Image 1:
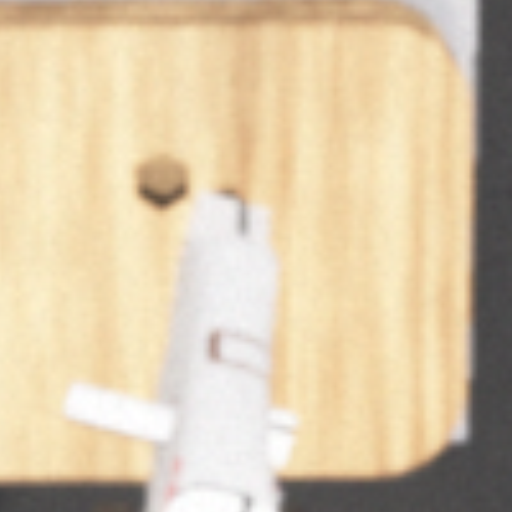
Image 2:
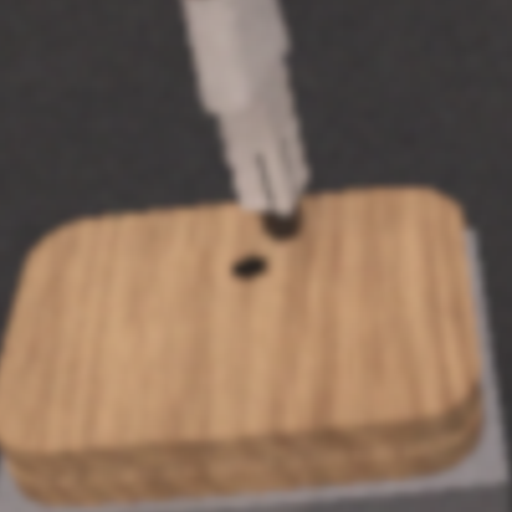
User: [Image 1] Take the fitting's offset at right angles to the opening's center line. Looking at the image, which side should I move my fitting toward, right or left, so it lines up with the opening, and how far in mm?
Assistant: Left, 7 mm
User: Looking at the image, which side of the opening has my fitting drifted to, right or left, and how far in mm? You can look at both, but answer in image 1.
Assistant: Right, 7 mm
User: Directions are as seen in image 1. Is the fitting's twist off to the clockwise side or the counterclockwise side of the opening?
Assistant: clockwise
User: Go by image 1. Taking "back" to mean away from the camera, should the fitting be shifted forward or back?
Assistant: forward
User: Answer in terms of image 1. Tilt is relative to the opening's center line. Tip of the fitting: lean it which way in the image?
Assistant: Left
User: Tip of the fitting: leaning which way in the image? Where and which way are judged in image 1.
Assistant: Right
